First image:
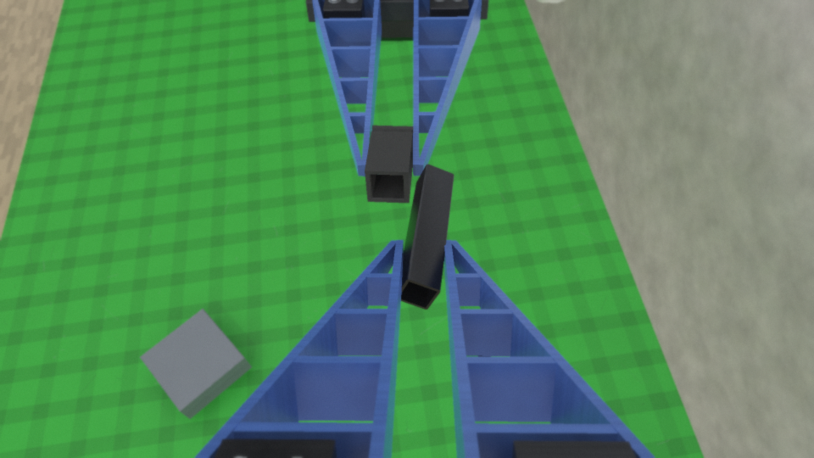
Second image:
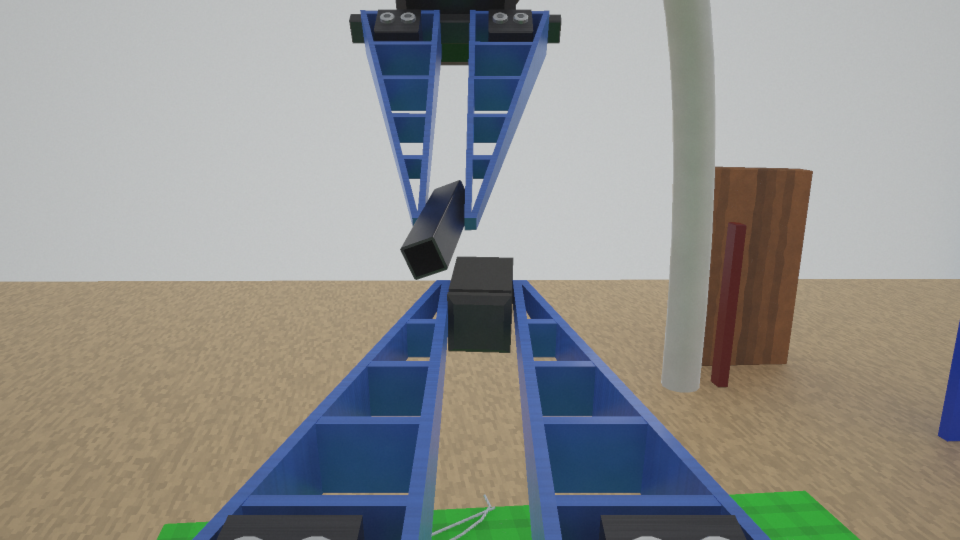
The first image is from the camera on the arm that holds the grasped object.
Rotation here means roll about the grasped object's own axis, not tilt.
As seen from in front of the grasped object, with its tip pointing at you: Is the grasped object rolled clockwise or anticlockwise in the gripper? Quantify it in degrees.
anticlockwise, 23°

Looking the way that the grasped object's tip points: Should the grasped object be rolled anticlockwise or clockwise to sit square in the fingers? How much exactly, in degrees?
anticlockwise, 23°

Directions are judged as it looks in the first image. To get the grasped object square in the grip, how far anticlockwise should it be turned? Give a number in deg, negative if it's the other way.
23

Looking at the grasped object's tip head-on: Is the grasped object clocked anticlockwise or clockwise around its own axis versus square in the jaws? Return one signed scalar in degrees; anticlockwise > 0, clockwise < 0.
23
